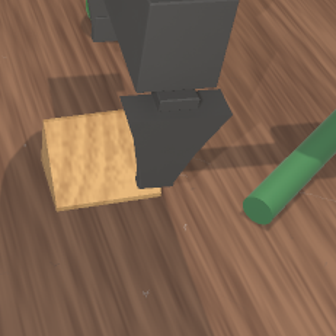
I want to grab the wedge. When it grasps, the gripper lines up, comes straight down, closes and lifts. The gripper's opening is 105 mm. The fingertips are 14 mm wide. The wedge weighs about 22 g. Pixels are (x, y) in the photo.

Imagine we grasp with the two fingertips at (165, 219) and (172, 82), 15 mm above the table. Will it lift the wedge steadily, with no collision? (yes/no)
no
